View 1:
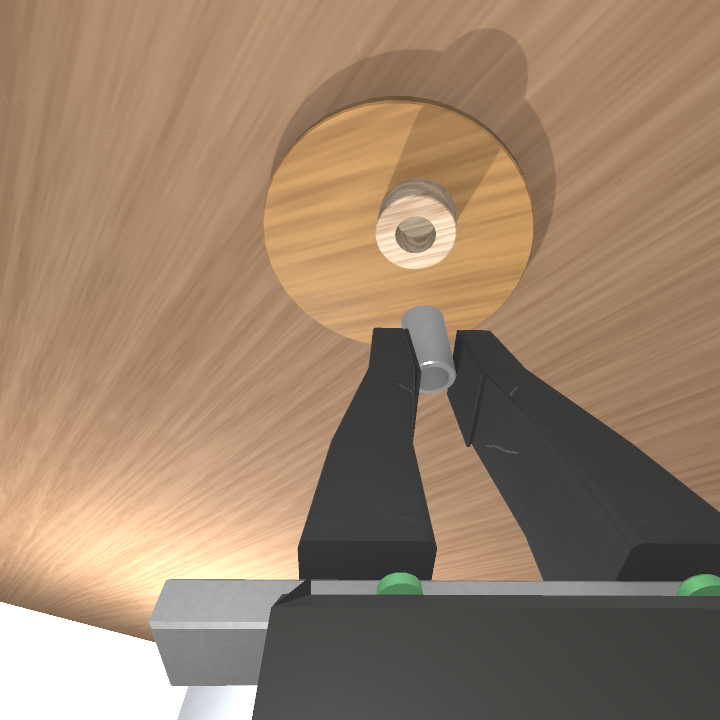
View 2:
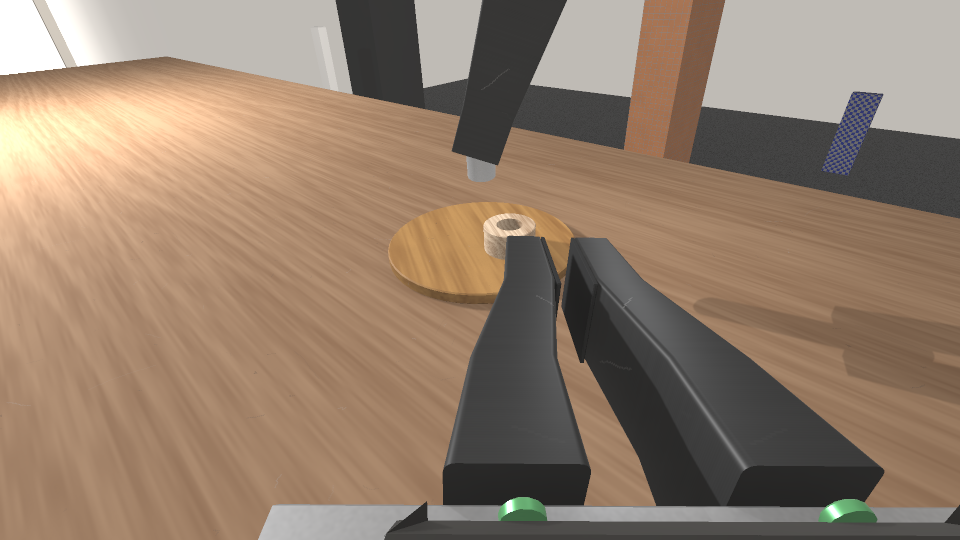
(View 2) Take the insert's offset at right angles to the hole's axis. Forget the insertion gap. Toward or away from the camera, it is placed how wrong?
Too much toward the camera
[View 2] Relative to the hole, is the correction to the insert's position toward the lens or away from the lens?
Away from the lens
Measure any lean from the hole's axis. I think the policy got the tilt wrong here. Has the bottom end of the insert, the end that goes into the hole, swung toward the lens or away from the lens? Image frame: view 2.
away
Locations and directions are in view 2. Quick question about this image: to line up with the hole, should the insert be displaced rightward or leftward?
It should be displaced rightward.
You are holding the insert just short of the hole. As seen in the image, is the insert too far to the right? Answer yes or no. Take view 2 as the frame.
No
